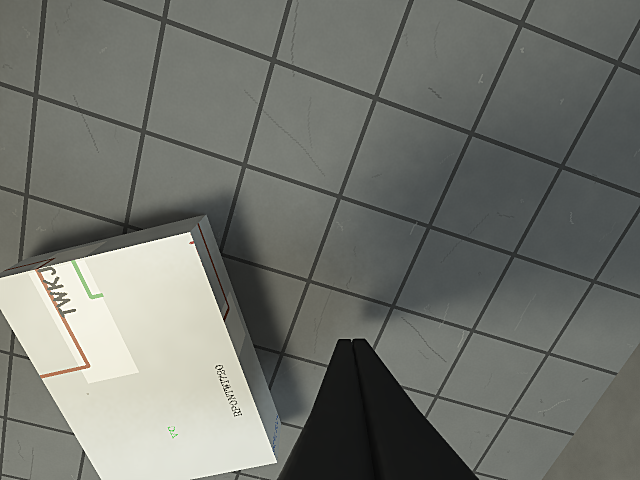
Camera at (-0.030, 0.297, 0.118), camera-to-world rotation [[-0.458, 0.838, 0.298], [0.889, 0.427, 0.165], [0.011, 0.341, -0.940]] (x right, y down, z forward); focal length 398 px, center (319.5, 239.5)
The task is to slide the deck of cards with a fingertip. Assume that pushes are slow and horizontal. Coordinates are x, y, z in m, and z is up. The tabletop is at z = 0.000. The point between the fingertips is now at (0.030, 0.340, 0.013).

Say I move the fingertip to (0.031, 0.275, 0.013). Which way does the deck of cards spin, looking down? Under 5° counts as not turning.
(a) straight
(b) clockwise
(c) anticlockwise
c

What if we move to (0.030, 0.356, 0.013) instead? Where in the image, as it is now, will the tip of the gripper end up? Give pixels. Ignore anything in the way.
(394, 366)

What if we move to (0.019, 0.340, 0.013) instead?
(369, 319)

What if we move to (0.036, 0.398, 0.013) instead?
(491, 424)

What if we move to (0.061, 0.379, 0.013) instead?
(405, 456)
